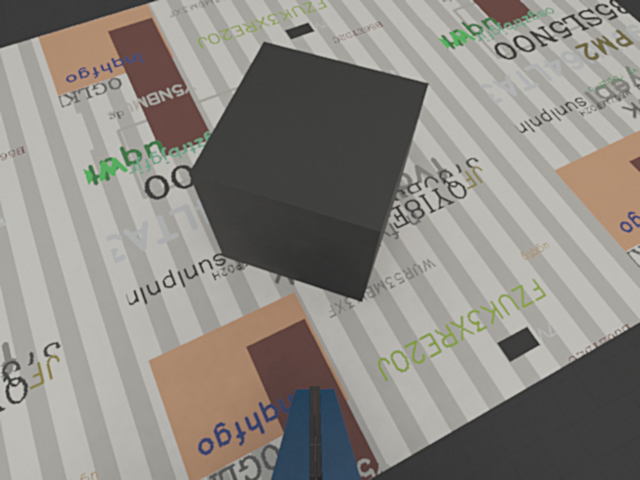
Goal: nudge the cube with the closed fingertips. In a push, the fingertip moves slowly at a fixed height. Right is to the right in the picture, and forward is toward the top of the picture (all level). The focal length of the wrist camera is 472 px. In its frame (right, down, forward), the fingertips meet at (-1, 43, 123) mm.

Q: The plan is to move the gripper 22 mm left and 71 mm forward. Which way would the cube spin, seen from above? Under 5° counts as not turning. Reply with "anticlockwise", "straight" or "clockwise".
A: clockwise

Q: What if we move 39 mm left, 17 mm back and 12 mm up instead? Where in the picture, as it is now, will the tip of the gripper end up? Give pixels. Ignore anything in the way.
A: (137, 476)

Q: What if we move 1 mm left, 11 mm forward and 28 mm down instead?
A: (312, 383)

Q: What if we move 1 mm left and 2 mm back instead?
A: (309, 414)

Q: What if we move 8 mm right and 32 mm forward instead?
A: (343, 290)

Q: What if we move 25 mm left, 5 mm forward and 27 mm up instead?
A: (199, 365)
